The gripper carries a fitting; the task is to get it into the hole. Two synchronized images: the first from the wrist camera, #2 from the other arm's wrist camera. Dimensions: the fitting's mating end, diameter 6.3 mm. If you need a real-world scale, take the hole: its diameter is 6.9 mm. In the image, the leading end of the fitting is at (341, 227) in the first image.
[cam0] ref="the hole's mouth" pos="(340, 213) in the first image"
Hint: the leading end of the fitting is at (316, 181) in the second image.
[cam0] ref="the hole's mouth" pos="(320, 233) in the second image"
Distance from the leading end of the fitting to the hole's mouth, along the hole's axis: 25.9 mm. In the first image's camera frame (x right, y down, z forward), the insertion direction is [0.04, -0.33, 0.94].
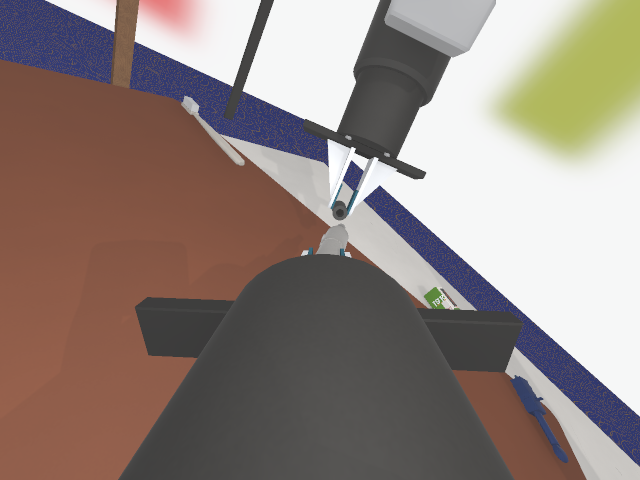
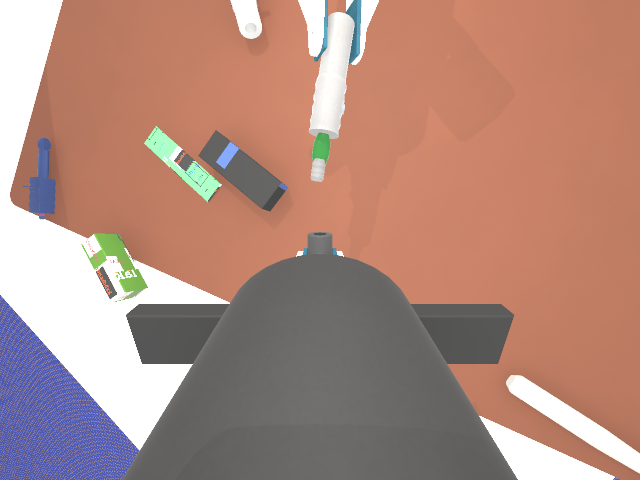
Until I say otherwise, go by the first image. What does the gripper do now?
Tilt the fitting's rear end 10° right, pivoting on its tip. Move the fitting 4.7 mm up in the image. Then push it straight in.
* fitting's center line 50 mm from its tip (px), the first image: (330, 252)
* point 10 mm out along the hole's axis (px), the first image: (340, 216)
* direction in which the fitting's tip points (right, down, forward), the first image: [0.20, -0.32, 0.92]
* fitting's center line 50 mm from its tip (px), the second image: (333, 71)
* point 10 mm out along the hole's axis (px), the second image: (320, 214)
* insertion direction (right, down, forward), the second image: [0.00, 0.98, 0.21]
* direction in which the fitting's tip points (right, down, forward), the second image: [-0.16, 0.98, 0.15]
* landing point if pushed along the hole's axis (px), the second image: (316, 232)
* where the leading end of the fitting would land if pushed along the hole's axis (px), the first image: (339, 218)
